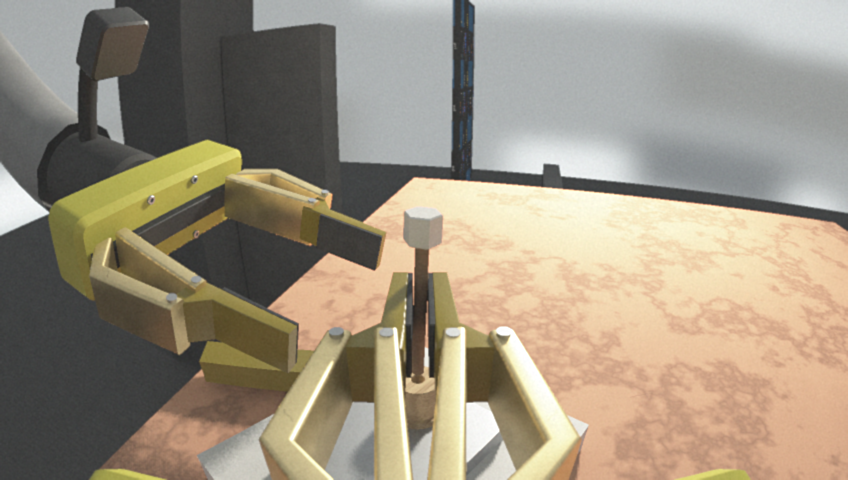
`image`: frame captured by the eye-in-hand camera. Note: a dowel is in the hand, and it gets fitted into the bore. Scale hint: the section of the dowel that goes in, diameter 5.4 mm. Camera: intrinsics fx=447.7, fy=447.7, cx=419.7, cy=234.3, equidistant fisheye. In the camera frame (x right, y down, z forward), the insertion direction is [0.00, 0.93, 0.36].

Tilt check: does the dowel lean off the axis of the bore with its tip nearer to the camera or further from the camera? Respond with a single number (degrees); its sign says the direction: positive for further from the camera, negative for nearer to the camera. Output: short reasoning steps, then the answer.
Tip at [417, 371]
50 mm back along its center line: [421, 268]
If it were straight, that would be at [417, 266]
The difference has a component of 1.5 px nearer to the camera
At about 1.15 px/mm, that's 1.5 / 1.15 = 1.3 mm
Its back end leans asin(1.3 / 50) = 1° that way, so its tip points further from the camera
So: 1
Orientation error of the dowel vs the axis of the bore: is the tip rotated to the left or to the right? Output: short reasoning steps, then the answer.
Tip at [417, 371]
50 mm back along its center line: [421, 268]
If it were straight, that would be at [417, 266]
The difference has a component of 3.9 px to the right
At about 2.67 px/mm, that's 3.9 / 2.67 = 1.5 mm
Its back end leans asin(1.5 / 50) = 2° that way, so its tip points to the left
So: left
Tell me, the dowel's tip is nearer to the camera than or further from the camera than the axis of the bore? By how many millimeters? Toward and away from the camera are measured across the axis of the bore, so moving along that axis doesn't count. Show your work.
Tip at [417, 371], bore at [417, 379]
Gap along the axis ≈ 6.7 mm
Pushed straight in, it lands at [417, 383]
Its miss has a component of 4.0 px nearer to the camera
Scale that way ≈ 1.44 px/mm
Offset = 4.0 / 1.44 = 2.8 mm
So: nearer, 2.8 mm
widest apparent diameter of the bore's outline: 14 px
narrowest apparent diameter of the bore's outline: 9 px
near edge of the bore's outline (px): [417, 383]
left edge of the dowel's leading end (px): [411, 371]
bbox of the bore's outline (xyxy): [410, 374, 424, 383]
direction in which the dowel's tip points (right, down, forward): [-0.03, 0.92, 0.39]
